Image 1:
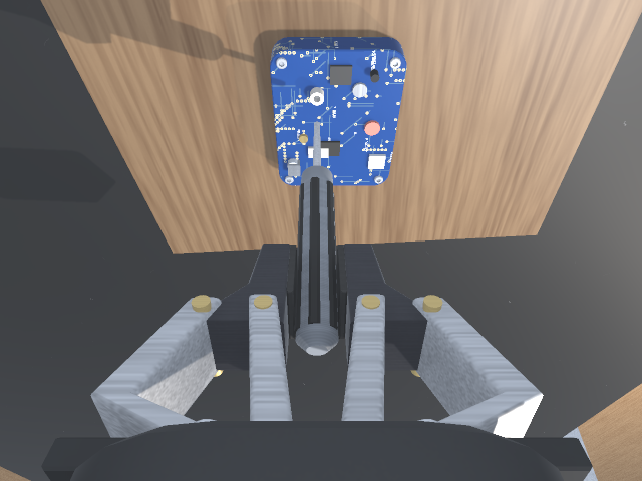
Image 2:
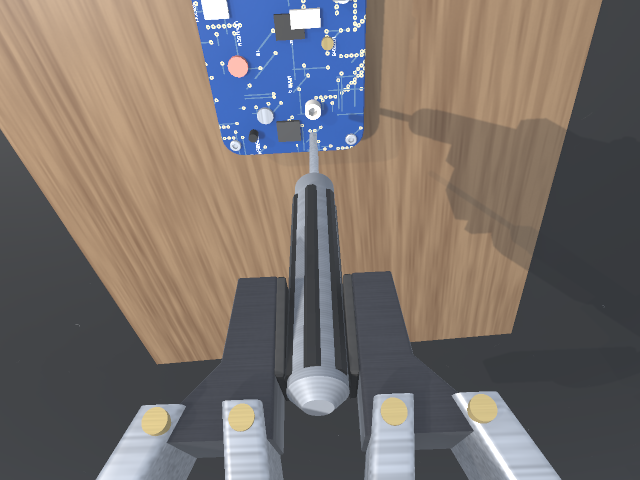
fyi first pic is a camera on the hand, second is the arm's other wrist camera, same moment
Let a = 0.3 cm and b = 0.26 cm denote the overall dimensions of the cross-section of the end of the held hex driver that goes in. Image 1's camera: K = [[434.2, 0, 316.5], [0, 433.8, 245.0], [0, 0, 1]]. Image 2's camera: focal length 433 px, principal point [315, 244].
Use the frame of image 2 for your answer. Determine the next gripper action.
It's lined up and straight, so push it straight in.
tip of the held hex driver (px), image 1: [316, 124]
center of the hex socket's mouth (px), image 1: [317, 99]
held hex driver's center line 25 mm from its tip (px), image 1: [316, 161]
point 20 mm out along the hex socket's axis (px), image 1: [317, 124]
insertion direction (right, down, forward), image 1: [0.00, -0.77, 0.64]
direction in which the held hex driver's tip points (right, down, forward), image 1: [0.00, -0.76, 0.64]
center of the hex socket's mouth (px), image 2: [312, 112]
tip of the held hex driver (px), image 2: [313, 135]
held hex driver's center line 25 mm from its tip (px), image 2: [314, 172]
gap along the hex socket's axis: 20 mm
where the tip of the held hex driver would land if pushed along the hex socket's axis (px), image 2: [313, 112]
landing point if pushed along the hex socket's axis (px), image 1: [316, 99]
